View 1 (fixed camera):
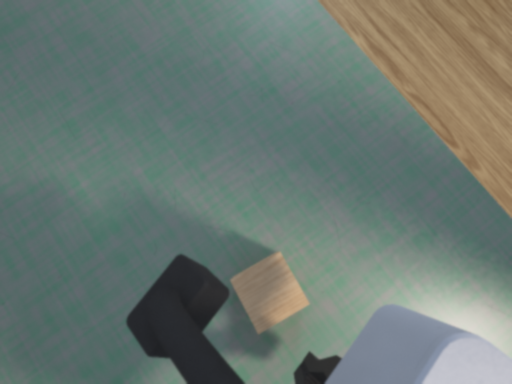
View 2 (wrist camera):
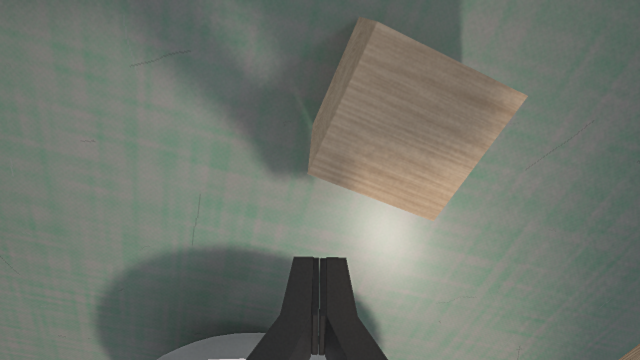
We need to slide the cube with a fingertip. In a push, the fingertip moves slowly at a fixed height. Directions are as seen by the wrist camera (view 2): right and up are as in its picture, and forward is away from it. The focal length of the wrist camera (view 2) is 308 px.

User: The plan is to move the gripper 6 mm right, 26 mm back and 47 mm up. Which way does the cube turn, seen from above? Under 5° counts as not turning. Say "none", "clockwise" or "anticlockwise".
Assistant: clockwise
